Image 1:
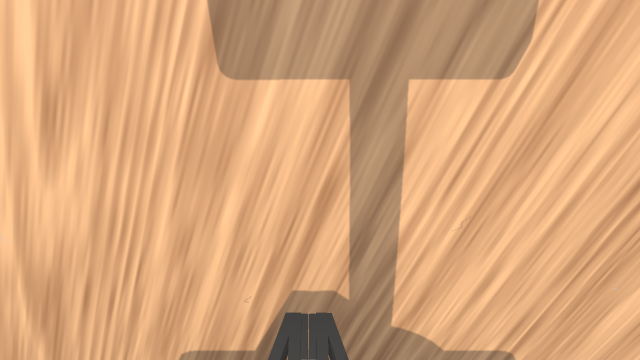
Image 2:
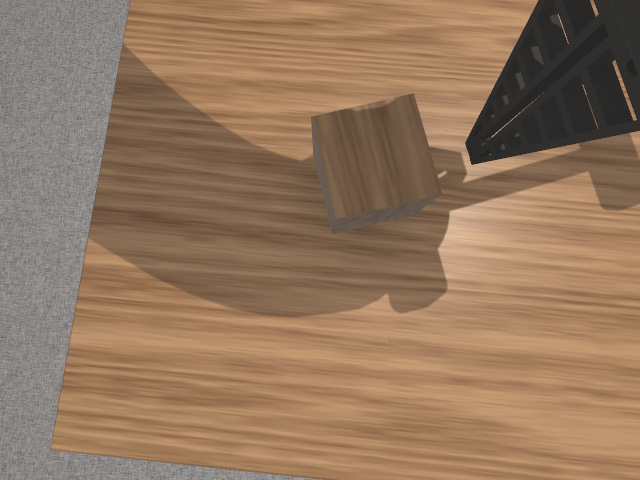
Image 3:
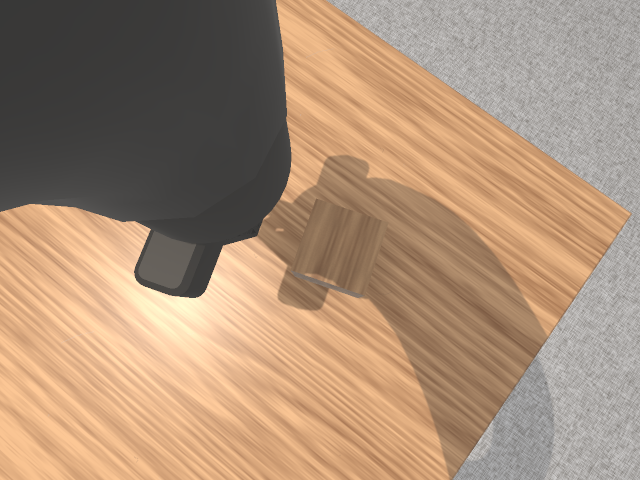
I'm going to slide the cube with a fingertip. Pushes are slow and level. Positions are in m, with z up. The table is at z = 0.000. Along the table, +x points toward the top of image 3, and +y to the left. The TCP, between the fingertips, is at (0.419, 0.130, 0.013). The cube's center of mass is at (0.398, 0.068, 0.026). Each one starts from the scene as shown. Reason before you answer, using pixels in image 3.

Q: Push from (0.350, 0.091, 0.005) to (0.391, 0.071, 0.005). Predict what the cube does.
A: Center of mass: (338, 251)
Path: (306, 318) to (332, 264)
The line of the push goes through the center of mass.
That leaves almost no lever to turn it.
Answer: It slides along with almost no turn.

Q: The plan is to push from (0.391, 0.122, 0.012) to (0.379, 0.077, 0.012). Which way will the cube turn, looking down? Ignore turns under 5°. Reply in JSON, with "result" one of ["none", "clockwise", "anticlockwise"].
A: Center of mass: (338, 251)
Path: (266, 263) to (325, 280)
Looking along the push, its line passes 0.022 m right of the center of mass.
Pushing on the right turns it counterclockwise.
Answer: {"result": "anticlockwise"}

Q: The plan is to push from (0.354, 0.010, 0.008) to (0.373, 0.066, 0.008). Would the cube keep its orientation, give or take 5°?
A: Center of mass: (338, 251)
Path: (413, 313) to (339, 287)
Looking along the push, its line passes 0.023 m left of the center of mass.
Pushing on the left turns it clockwise.
Answer: No.

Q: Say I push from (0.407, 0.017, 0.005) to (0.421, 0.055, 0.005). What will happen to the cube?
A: Center of mass: (338, 251)
Path: (401, 244) to (352, 225)
Looking along the push, its line passes 0.026 m right of the center of mass.
Pushing on the right turns it counterclockwise.
Answer: It slides, and turns counterclockwise by about 15° (seen from above).

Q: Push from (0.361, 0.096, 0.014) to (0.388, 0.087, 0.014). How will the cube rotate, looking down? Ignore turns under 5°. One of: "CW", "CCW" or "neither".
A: Center of mass: (338, 251)
Path: (299, 303) to (311, 267)
Looking along the push, its line passes 0.015 m left of the center of mass.
Pushing on the left turns it clockwise.
Answer: CW

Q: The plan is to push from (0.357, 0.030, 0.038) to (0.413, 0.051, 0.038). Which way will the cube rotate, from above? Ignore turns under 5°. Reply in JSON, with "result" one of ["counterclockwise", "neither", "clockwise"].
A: Center of mass: (338, 251)
Path: (394, 309) to (361, 228)
Looking along the push, its line passes 0.020 m right of the center of mass.
Pushing on the right turns it counterclockwise.
Answer: {"result": "counterclockwise"}
